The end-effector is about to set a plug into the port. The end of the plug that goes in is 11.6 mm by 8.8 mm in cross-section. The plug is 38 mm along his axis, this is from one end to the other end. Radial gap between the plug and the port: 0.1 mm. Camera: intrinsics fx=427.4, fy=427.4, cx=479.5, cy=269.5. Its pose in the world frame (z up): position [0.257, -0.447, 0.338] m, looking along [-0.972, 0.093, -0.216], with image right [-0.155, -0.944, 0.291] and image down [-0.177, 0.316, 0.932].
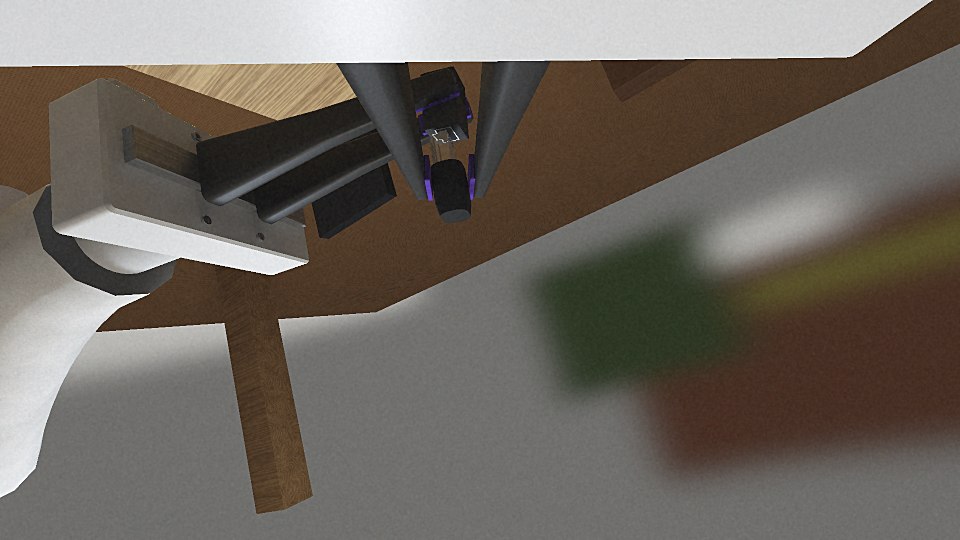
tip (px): (442, 138)
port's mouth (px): (447, 134)
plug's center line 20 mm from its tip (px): (449, 178)
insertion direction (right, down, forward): [-0.08, -0.98, 0.18]
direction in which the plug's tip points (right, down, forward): [-0.17, -0.96, 0.24]
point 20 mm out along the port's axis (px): (450, 176)
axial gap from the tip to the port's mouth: 3 mm
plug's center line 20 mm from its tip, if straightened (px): (445, 180)
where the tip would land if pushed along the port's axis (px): (442, 130)
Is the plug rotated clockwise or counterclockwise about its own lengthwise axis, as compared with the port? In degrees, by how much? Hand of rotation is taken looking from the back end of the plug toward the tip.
clockwise, 3°
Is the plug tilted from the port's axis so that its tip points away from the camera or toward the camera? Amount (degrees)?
away, 4°
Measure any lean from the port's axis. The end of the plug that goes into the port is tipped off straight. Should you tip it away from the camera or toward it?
toward
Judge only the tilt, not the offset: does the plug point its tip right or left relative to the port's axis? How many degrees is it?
left, 5°
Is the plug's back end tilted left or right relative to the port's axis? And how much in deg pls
right, 5°
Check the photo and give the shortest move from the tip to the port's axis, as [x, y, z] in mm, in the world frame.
[-4.1, -1.2, 0.2]
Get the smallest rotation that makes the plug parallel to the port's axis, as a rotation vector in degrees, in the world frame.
[-6, -3, 1]
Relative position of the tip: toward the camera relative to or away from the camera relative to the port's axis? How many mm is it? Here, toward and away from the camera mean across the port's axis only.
toward, 4 mm
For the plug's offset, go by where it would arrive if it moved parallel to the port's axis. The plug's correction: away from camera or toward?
Away from the camera.
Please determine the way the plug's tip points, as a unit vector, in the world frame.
[-0.04, -0.12, -0.99]
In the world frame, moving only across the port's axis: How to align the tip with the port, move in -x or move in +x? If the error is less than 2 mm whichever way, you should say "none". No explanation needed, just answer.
-x
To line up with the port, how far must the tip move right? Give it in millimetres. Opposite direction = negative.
2
